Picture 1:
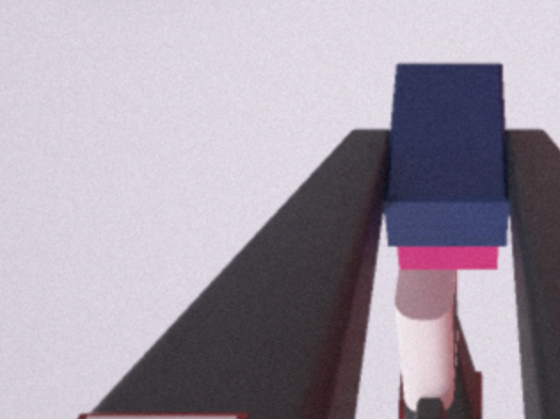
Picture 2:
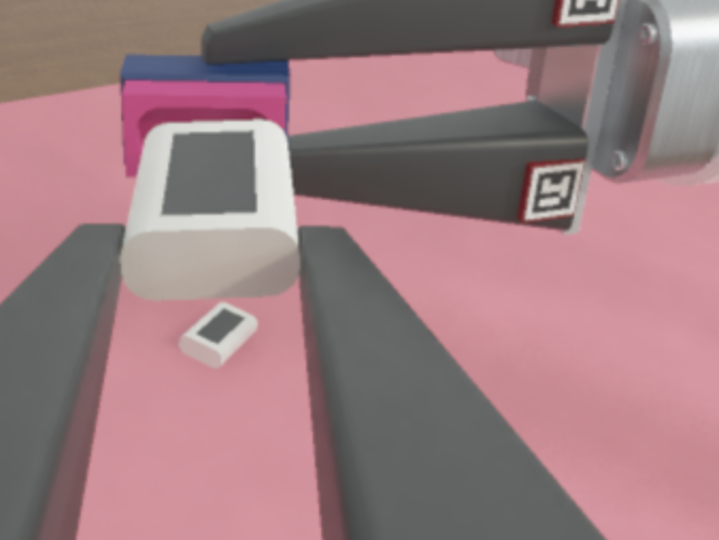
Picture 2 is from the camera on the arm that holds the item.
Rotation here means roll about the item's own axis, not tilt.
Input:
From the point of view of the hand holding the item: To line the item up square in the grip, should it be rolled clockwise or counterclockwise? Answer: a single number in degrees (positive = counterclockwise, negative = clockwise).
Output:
-3

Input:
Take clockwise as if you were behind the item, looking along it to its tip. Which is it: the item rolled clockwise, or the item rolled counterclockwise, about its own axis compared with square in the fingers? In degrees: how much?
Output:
counterclockwise, 3°

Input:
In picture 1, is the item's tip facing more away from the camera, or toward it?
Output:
toward

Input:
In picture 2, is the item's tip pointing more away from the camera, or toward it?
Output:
away
